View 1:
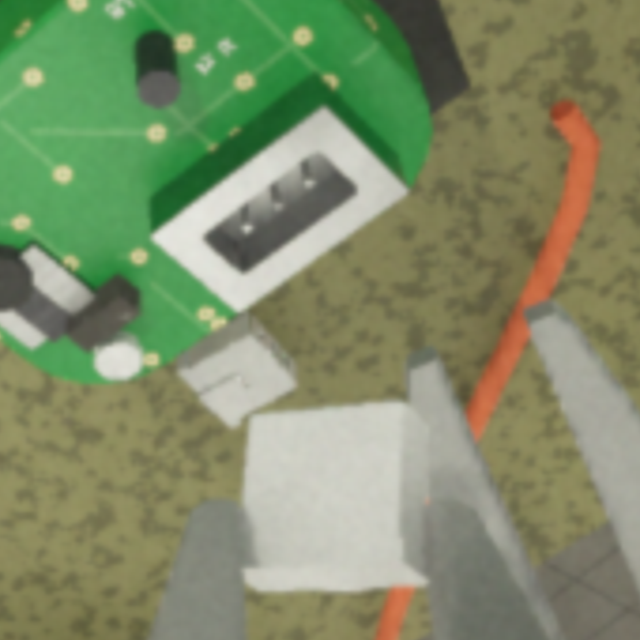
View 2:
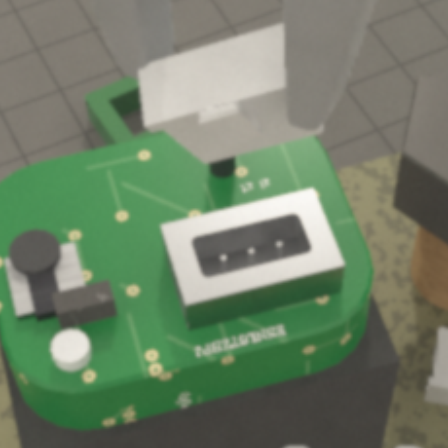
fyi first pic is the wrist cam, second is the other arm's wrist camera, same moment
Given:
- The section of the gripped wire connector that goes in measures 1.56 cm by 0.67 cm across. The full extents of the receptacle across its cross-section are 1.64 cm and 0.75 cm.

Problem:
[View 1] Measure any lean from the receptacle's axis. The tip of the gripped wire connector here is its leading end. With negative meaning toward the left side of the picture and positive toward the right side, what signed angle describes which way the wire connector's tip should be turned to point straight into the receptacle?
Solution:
-14°
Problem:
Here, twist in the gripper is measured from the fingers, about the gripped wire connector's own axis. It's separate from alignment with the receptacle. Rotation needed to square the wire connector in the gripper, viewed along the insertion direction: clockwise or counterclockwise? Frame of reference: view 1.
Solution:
Clockwise
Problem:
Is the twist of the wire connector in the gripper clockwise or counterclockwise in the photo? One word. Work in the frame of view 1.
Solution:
counterclockwise
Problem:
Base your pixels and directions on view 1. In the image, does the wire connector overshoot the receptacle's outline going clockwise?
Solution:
Yes.
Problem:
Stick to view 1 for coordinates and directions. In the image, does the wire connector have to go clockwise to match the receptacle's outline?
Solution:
No.
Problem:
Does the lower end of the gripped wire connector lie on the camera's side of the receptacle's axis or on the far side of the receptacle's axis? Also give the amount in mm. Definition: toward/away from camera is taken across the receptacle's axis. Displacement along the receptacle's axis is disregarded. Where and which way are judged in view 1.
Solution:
3 mm to the far side
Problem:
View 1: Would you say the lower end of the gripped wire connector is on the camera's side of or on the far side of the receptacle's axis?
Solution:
far side
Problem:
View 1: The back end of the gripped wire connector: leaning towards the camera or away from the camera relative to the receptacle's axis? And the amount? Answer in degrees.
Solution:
25 degrees away
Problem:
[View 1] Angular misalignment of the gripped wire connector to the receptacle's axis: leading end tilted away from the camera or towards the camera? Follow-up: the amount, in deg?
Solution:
25 degrees towards
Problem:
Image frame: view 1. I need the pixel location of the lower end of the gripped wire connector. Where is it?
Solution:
[338, 419]
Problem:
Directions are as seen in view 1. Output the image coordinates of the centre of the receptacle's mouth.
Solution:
[279, 214]
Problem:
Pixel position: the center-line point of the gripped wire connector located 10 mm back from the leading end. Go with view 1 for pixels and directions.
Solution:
[331, 522]
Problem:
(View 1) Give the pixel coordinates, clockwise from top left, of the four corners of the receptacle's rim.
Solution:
[197, 237], [318, 147], [362, 191], [242, 277]
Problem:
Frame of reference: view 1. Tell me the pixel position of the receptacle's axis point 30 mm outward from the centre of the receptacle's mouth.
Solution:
[316, 407]
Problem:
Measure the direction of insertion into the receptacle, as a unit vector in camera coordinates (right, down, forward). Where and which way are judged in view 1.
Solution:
[-0.06, -0.64, 0.76]
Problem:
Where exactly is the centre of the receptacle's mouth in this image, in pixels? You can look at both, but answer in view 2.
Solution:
[251, 244]
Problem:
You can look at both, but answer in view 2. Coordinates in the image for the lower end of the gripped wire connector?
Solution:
[259, 123]
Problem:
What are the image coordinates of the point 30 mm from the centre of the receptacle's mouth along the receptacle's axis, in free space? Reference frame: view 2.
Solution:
[249, 98]
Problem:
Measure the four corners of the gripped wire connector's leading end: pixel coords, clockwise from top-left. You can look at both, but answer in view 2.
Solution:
[196, 114], [317, 81], [325, 133], [202, 165]
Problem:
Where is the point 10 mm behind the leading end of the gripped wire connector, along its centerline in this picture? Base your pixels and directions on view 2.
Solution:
[229, 93]
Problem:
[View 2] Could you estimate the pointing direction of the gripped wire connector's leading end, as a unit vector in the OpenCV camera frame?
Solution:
[0.35, 0.17, 0.92]
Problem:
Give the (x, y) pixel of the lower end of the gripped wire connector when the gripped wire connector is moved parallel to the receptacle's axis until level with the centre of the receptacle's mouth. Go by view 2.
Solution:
[259, 263]
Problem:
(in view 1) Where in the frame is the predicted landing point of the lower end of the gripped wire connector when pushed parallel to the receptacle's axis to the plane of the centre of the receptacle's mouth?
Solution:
[300, 232]
